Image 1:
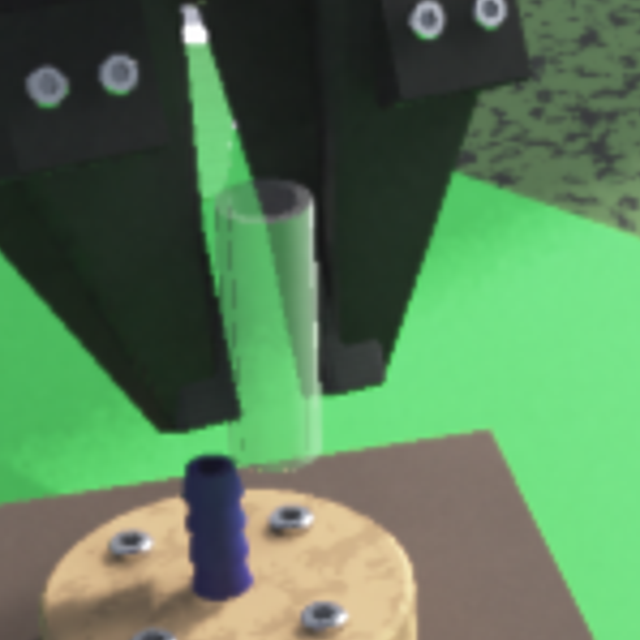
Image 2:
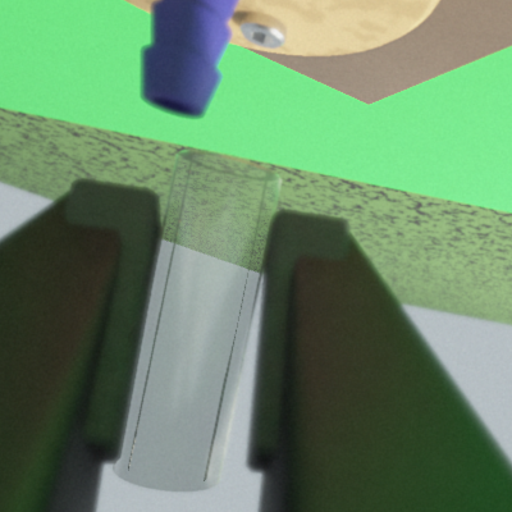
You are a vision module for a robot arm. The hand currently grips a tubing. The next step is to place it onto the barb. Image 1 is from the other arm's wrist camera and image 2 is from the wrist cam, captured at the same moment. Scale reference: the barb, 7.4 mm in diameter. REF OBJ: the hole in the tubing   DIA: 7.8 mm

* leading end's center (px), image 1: (274, 448)
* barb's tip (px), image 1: (209, 465)
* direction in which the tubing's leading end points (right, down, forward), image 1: [0.04, 0.86, 0.51]
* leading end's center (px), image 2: (230, 166)
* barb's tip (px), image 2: (172, 106)
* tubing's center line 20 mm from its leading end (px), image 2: (191, 358)
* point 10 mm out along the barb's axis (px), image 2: (147, 211)
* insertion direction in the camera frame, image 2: [0.21, -0.98, 0.04]
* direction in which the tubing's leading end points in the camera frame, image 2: [0.20, -0.98, 0.00]
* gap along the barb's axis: 2.8 mm
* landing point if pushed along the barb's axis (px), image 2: (236, 139)
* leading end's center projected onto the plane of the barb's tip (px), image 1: (276, 469)
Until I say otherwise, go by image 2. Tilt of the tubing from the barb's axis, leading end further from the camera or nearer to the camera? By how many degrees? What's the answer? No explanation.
nearer, 2 deg
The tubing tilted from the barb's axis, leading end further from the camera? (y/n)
no
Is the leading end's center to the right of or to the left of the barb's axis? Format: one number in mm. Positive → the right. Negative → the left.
6.4
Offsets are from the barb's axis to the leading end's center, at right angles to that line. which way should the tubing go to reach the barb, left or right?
left
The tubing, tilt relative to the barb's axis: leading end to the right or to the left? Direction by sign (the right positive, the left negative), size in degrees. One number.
-1
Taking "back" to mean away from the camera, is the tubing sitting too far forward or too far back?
too far back
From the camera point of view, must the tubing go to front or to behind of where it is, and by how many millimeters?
To front, 4.7 mm
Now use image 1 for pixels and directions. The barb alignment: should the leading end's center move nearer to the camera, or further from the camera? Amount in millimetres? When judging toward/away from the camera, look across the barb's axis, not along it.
further, 2.3 mm
